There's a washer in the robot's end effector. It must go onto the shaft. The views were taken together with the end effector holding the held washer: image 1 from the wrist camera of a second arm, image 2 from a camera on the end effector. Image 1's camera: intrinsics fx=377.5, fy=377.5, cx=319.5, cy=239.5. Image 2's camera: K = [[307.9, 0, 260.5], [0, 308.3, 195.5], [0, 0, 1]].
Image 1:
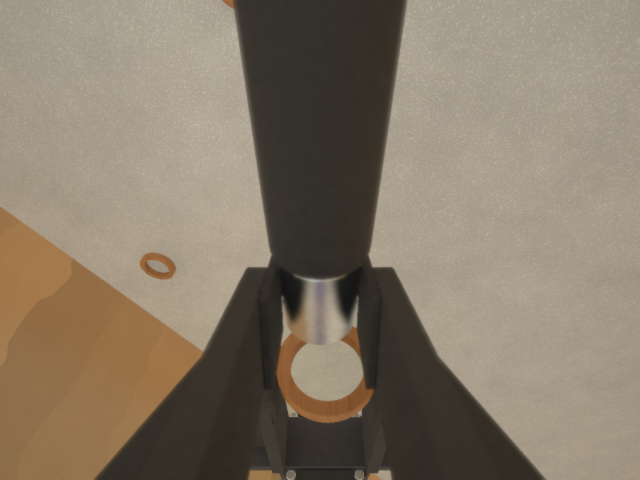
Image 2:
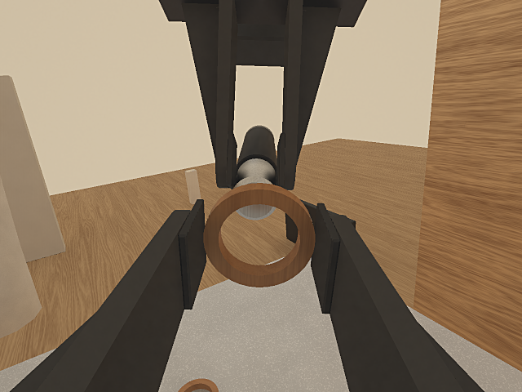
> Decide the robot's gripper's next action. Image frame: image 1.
Move the washer 2.5 mm left. Then guide it straight on.
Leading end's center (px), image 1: (327,363)
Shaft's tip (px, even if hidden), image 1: (320,316)
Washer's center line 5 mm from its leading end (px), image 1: (327,369)
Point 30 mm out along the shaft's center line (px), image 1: (320,362)
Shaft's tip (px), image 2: (254,200)
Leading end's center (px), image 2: (259,232)
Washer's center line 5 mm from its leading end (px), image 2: (259,240)
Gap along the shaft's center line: 28.9 mm
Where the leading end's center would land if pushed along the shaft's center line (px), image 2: (260,199)
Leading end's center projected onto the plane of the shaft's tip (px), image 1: (328,318)
